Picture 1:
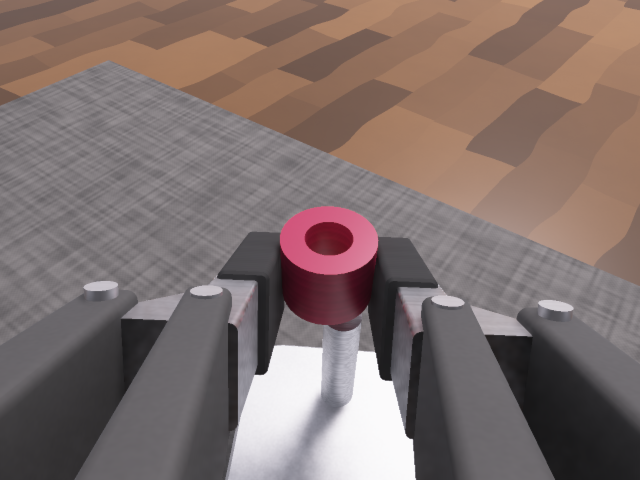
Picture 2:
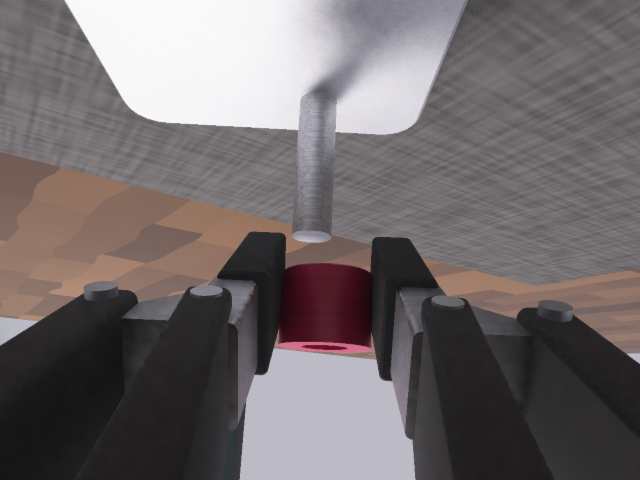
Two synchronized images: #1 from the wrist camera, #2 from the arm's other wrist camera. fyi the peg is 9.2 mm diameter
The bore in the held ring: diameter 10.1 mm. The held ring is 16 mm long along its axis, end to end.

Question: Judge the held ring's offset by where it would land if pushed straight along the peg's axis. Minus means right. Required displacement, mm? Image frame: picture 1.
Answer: -4.1 mm
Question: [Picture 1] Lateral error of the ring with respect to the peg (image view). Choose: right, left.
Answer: Left
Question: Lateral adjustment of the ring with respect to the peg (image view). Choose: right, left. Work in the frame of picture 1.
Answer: Right
